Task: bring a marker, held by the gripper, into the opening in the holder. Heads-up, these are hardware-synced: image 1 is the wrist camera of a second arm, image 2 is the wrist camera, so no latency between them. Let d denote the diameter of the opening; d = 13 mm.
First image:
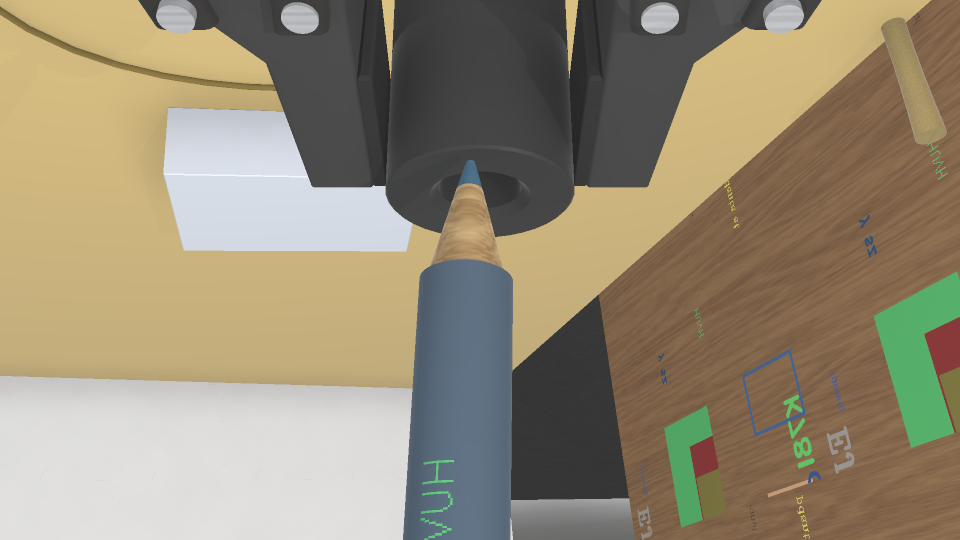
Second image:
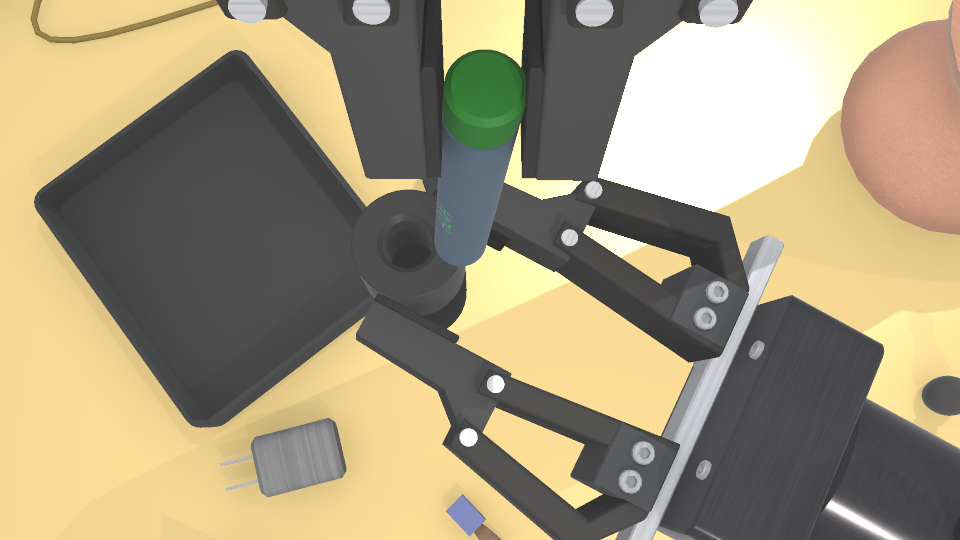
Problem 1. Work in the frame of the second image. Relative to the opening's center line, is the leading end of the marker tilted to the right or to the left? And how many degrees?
4° left
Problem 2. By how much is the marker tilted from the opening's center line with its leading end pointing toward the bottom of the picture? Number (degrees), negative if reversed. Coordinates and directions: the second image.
0
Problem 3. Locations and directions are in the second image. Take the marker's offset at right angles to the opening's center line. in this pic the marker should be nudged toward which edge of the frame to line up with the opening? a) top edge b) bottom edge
a
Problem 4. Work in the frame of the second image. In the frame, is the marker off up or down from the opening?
down
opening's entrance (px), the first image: (480, 197)
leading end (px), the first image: (470, 162)
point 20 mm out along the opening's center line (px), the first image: (480, 317)
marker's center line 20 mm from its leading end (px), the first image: (465, 289)
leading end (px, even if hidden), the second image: (457, 260)
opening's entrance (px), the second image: (407, 242)
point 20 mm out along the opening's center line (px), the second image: (400, 220)
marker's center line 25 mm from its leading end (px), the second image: (461, 233)
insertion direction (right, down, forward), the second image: [0.00, 0.23, 0.97]
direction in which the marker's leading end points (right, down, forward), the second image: [-0.06, 0.23, 0.97]
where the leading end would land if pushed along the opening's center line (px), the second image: (457, 262)
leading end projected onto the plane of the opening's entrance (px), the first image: (470, 149)
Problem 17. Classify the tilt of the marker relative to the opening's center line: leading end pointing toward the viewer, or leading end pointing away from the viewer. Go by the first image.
away
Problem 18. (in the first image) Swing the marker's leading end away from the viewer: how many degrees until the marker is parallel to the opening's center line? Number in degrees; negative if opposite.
-3
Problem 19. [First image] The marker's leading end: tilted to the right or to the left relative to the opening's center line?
right
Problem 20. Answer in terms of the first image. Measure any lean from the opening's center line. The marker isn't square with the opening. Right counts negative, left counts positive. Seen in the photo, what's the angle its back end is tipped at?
2°
